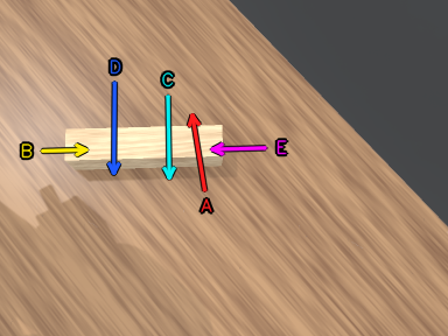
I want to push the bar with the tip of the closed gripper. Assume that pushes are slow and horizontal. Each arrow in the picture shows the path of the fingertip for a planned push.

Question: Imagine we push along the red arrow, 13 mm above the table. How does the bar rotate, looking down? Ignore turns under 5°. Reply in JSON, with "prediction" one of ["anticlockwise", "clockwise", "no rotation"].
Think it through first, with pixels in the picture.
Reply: The push goes from (204, 190) to (192, 115).
In the picture, it goes mostly up.
The center of mass is at (146, 148).
The push's line passes right of the center of mass.
Pushing up, right of the center of mass, turns it counterclockwise.
Answer: {"prediction": "anticlockwise"}
